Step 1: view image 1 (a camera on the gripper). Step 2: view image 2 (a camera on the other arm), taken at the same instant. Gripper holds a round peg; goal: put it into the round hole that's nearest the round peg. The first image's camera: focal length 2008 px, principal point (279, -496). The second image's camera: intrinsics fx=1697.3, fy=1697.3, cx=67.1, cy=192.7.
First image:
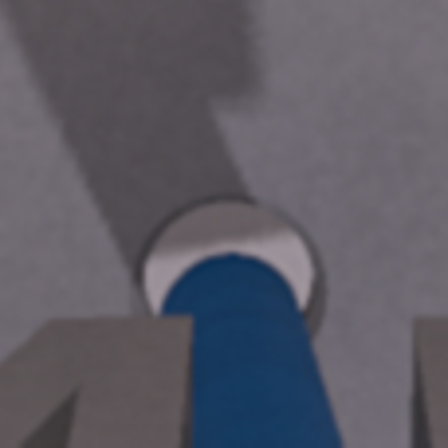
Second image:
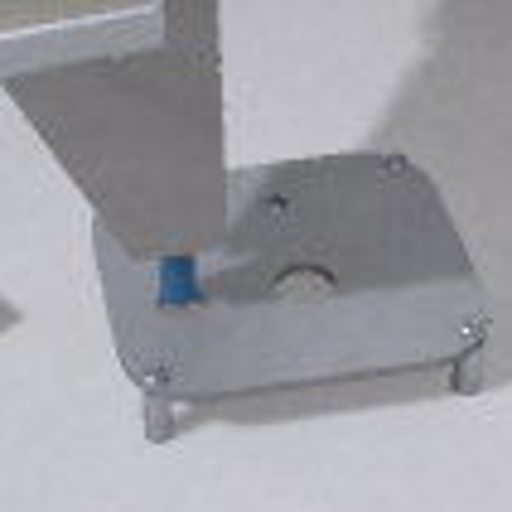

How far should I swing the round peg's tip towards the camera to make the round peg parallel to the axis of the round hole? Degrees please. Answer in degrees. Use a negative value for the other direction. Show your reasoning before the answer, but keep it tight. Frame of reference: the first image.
Tip at (228, 320)
10 mm back along its center line: (248, 413)
If it were straight, that would be at (230, 420)
The difference has a component of 6.0 px towards the camera
At about 24.53 px/mm, that's 6.0 / 24.53 = 0.2 mm
Its tail end leans asin(0.2 / 10) = 1° that way, so its tip points away from the camera
Final answer: +1

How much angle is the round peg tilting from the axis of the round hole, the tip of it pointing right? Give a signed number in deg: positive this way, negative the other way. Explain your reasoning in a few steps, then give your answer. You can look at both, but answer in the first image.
Tip at (228, 320)
10 mm back along its center line: (248, 413)
If it were straight, that would be at (230, 420)
The difference has a component of 18.7 px right
At about 24.57 px/mm, that's 18.7 / 24.57 = 0.8 mm
Its tail end leans asin(0.8 / 10) = 5° that way, so its tip points left
Final answer: -5

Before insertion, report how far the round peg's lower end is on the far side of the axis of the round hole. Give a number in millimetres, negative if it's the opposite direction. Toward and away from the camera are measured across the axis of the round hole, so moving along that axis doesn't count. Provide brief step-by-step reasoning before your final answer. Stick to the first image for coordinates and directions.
The first image: tip at (228, 320), round hole at (228, 292)
The second image: tip at (177, 295), round hole at (181, 301)
Let g be the gap along the axis, d the offset away from the first image's camera, and s the offset to the right in the first image
s ≈ 0.0 mm
In the first image it looks 1.2 mm out along the axis: 0.37 g + 0.93 d = 1.2
In the second image it looks 1.1 mm out along the axis: 0.72 g - 0.02 d - 0.7 s = 1.1
Solving: g = 1.5 mm, d = 0.7 mm
Final answer: +0.7

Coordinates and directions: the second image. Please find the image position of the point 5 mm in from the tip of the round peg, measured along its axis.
(177, 277)

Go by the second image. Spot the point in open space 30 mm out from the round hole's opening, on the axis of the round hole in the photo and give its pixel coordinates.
(176, 176)

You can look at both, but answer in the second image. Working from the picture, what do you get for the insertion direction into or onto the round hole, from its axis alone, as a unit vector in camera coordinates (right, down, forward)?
[0.07, 0.76, 0.65]

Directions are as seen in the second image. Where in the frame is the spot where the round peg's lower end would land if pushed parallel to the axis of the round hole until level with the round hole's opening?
(177, 301)

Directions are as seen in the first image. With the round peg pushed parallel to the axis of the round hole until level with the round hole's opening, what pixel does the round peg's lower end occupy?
(228, 306)
